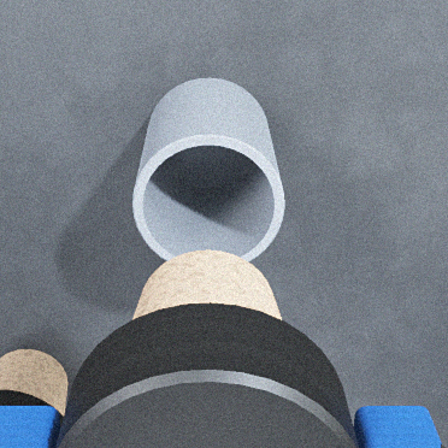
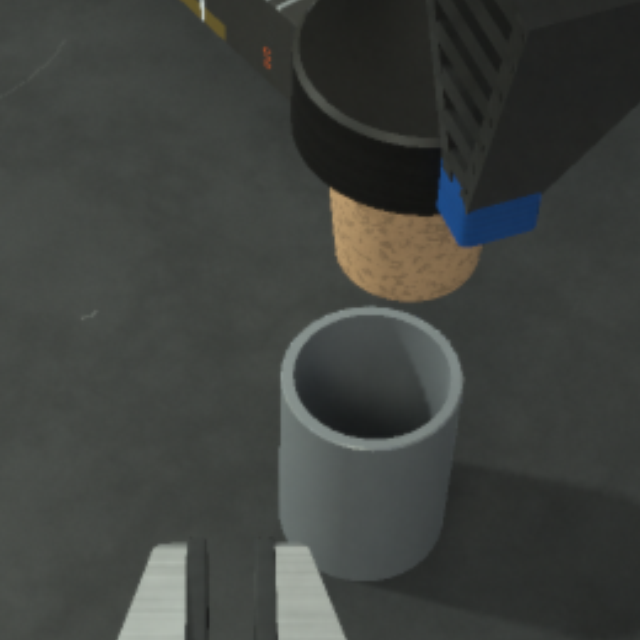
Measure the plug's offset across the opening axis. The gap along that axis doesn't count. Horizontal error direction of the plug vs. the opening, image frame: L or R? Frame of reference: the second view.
R
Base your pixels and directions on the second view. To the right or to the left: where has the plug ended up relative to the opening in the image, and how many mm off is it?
To the right, 4 mm
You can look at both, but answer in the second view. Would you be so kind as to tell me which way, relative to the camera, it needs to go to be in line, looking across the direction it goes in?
Toward the camera
